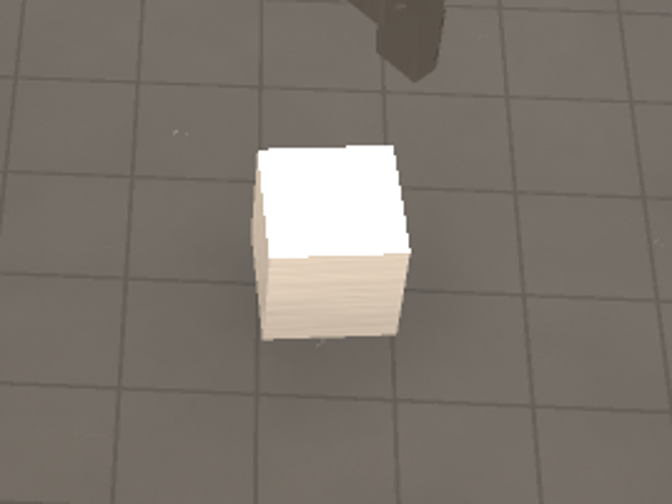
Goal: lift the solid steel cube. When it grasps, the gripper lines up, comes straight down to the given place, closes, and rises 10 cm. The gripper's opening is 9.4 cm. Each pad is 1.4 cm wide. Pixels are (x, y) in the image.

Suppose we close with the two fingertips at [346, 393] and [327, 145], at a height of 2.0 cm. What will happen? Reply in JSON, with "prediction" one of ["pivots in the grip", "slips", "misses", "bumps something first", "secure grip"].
{"prediction": "secure grip"}
